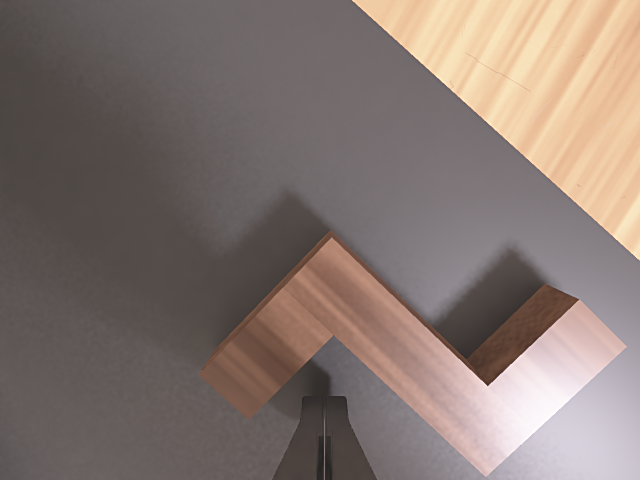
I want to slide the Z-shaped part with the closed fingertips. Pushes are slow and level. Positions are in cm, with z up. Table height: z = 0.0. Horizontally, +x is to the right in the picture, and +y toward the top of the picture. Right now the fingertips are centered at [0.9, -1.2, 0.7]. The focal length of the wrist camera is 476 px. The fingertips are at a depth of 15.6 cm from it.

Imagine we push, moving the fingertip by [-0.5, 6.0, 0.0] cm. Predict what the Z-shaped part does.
It slides, and turns clockwise by about 35° (seen from above).

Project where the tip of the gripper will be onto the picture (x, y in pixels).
[309, 235]

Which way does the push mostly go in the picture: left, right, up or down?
up

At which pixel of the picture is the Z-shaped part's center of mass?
[404, 348]

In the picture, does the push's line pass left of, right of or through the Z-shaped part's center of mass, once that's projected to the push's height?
Left of it
